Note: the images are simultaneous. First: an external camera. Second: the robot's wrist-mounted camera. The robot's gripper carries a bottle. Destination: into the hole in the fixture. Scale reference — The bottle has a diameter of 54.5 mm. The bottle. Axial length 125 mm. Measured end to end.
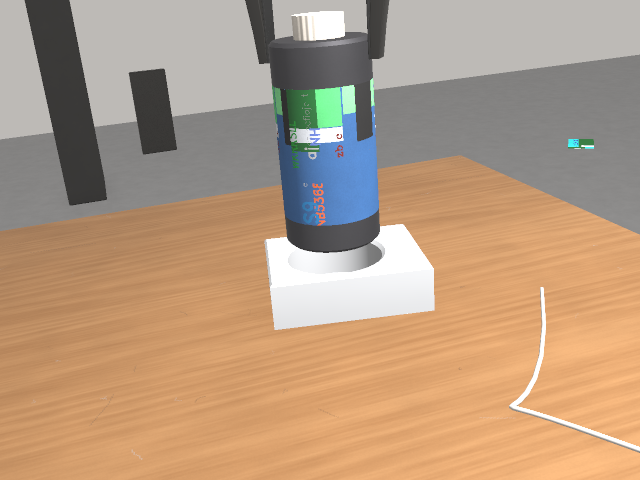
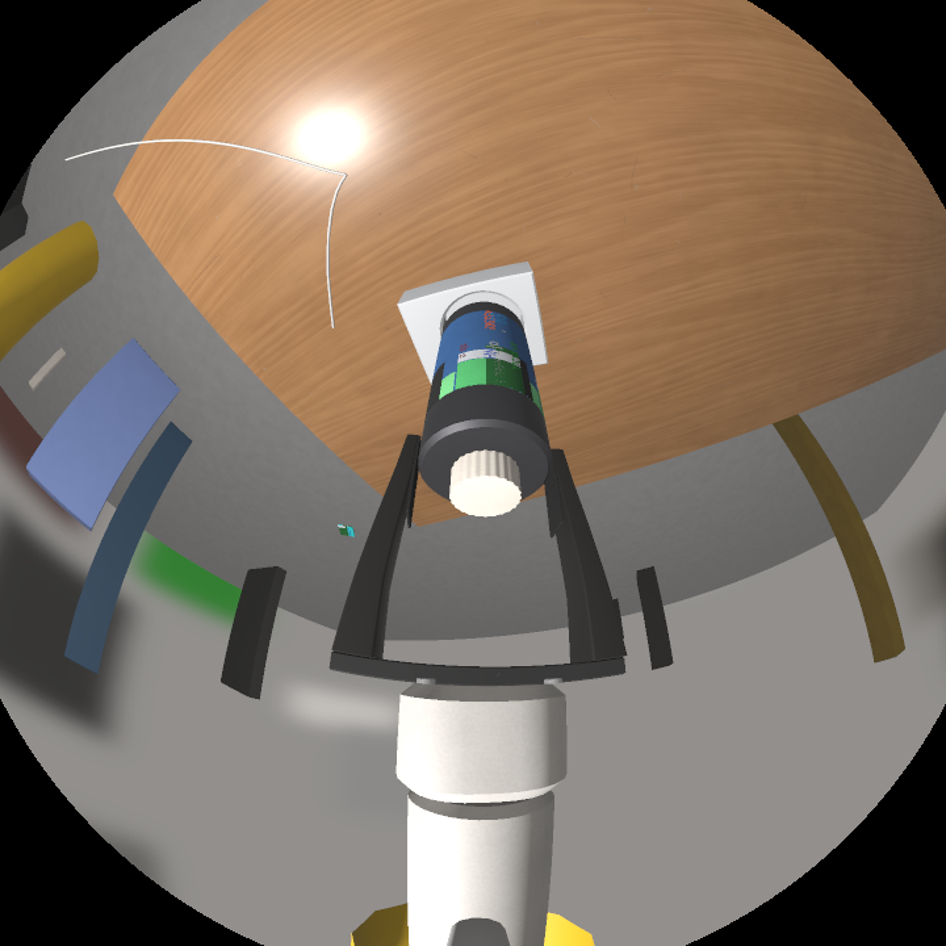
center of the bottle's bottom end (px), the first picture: (333, 235)
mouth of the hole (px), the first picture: (334, 253)
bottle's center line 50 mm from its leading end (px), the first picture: (327, 152)
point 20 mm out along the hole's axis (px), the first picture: (332, 221)
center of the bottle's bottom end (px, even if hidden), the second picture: (483, 338)
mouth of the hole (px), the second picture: (483, 331)
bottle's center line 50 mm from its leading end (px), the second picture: (484, 381)
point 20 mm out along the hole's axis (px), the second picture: (484, 345)
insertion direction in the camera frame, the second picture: [0.01, -0.75, 0.66]
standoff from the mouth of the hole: 10.9 mm
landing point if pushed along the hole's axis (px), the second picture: (483, 331)
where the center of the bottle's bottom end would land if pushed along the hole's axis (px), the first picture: (334, 253)

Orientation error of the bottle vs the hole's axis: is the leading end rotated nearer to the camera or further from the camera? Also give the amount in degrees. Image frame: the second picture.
0°
